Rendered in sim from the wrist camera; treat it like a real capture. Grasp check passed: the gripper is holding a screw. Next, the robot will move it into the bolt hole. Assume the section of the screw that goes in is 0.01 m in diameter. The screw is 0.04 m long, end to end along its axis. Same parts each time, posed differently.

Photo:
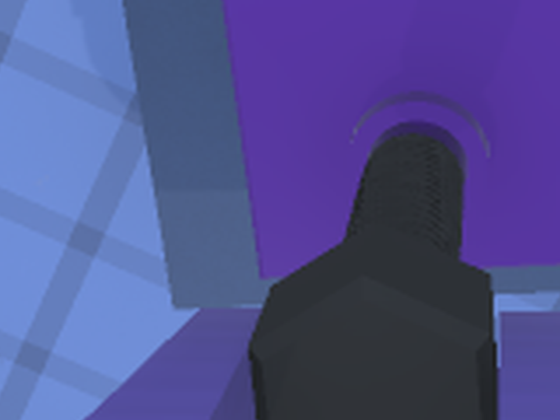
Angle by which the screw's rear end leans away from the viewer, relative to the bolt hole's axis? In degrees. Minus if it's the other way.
-5
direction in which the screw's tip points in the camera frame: [0.02, -0.24, 0.97]
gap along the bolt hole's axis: 6 mm

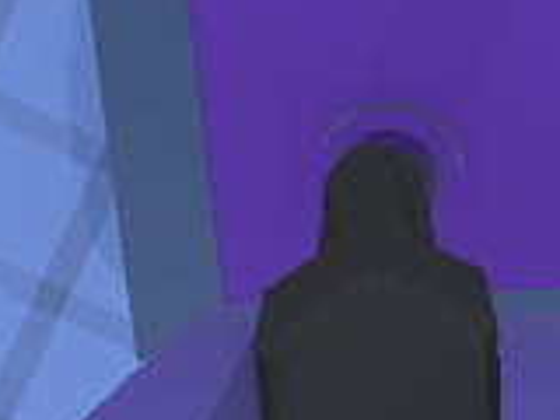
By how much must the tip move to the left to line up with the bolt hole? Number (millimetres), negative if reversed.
-1
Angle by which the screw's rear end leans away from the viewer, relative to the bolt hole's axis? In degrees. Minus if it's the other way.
-2
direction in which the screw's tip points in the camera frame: [-0.09, -0.20, 0.98]
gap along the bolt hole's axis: 1 mm

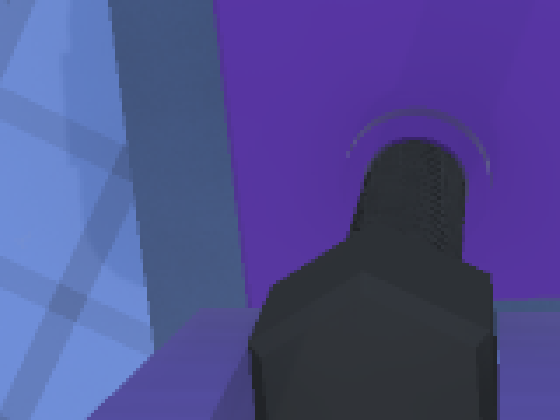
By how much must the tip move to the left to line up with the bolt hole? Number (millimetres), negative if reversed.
0
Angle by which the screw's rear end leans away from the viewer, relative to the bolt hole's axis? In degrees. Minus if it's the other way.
0
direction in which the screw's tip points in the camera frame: [0.03, -0.21, 0.98]
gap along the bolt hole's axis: 0 mm

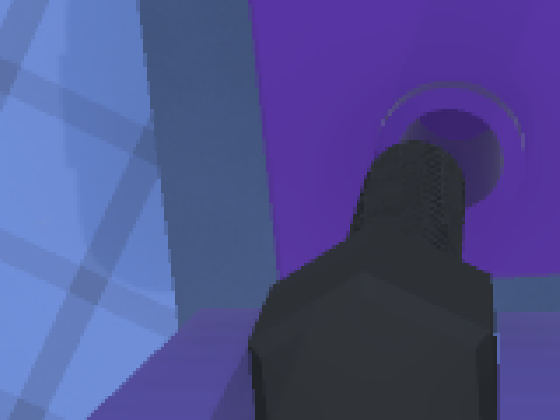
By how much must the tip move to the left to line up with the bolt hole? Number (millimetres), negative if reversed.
-3
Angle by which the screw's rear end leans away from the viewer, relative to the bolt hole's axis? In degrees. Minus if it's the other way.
0
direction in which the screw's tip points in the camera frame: [0.03, -0.21, 0.98]
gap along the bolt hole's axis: 0 mm

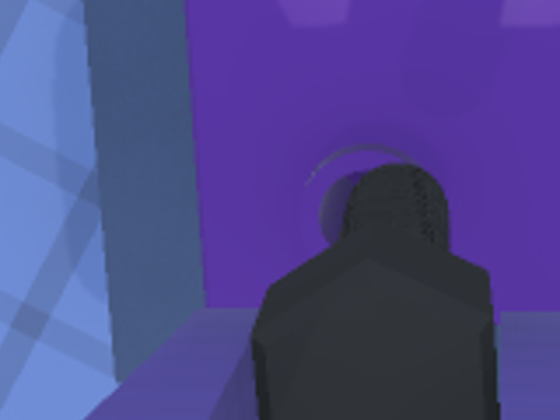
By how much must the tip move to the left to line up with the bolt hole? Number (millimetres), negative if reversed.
3
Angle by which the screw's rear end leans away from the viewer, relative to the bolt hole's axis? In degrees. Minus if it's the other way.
-3
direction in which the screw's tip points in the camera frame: [-0.02, -0.14, 0.99]
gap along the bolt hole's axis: 8 mm

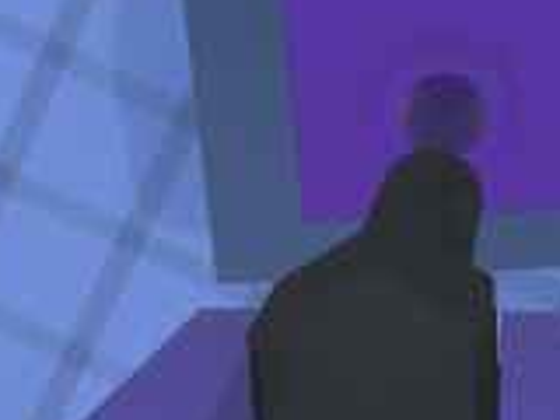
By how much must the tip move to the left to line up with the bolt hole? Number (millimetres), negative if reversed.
0
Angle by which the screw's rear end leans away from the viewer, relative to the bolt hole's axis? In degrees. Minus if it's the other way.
-1
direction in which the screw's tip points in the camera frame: [0.07, -0.19, 0.98]
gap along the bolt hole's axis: 26 mm

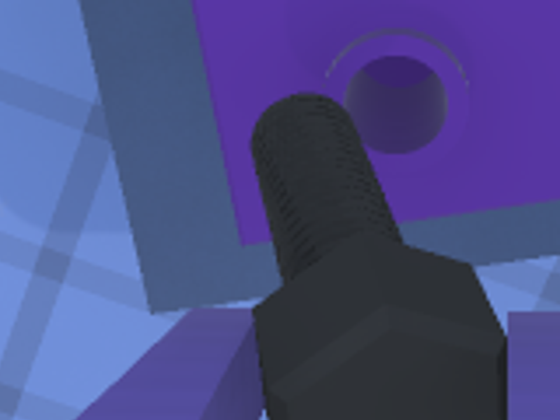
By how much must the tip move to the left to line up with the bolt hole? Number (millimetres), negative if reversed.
-8
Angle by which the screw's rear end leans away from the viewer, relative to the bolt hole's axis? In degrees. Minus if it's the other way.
6
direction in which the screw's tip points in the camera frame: [-0.27, -0.38, 0.89]
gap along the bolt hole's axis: 6 mm
